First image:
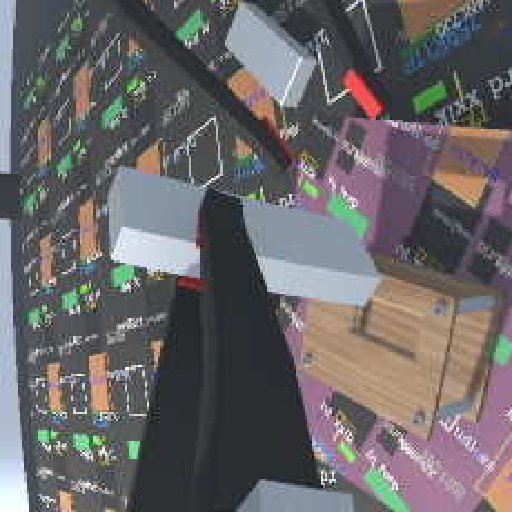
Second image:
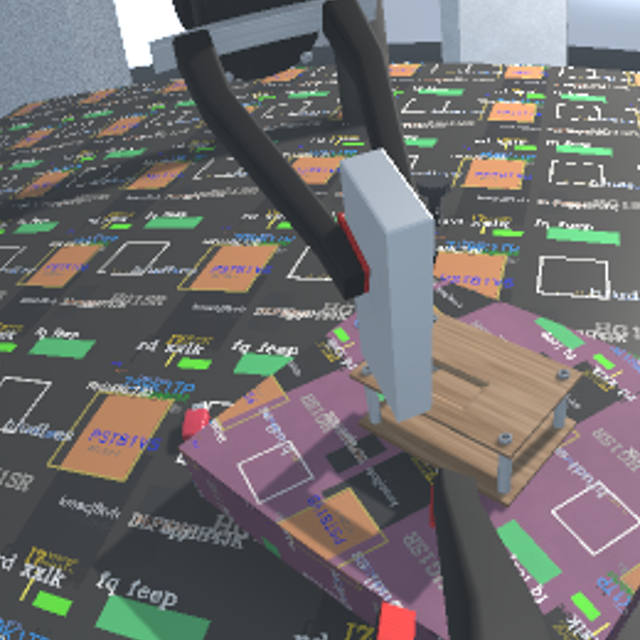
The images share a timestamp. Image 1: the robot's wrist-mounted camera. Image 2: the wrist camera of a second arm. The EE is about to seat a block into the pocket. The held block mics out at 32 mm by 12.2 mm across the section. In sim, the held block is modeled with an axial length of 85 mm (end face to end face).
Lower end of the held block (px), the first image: [358, 262]
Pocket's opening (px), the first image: [383, 323]
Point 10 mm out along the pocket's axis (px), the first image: [363, 326]
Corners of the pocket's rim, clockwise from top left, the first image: [356, 294], [419, 318], [413, 355], [350, 327]
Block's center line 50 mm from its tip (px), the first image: [223, 235]
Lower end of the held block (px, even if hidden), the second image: [395, 381]
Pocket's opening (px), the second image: [437, 378]
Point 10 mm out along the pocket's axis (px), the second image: [436, 358]
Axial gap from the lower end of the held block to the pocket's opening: 16 mm
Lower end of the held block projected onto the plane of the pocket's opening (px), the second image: [399, 415]
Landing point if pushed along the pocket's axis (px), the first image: [392, 260]

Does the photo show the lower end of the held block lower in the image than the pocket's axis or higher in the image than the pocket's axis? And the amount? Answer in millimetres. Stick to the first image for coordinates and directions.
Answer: Higher, 23 mm

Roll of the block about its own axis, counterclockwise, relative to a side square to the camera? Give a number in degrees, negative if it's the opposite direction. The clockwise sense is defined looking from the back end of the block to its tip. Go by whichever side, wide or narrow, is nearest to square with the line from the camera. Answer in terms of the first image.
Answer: -33.7

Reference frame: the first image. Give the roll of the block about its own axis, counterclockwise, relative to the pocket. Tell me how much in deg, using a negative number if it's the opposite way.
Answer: -26.8

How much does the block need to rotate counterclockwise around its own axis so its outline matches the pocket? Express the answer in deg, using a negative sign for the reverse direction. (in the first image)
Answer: 26.8

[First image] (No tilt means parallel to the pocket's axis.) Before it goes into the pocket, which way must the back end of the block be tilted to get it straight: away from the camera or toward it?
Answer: The back end must be tilted 8.1° toward the camera.

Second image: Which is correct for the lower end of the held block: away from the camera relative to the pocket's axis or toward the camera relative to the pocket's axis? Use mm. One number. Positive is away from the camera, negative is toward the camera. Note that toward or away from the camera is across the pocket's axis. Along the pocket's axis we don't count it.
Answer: -18

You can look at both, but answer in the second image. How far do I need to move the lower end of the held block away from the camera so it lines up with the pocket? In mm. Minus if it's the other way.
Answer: 18
